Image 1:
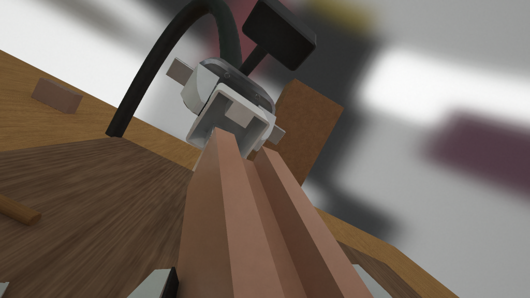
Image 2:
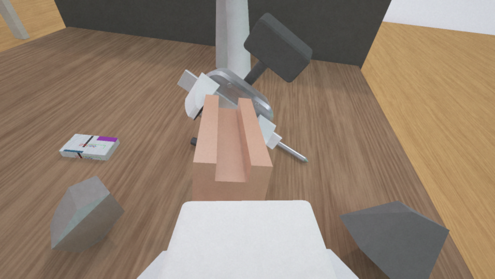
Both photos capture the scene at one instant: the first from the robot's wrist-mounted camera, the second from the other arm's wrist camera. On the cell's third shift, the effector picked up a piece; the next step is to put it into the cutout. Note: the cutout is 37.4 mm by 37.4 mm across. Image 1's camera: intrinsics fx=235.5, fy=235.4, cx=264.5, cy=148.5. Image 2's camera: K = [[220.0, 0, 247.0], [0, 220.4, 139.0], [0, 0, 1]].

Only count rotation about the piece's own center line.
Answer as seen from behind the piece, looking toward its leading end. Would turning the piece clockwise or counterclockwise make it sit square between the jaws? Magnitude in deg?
counterclockwise, 28°
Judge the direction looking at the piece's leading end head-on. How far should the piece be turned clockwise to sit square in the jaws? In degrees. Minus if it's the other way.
28
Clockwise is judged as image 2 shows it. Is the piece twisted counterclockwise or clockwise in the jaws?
counterclockwise
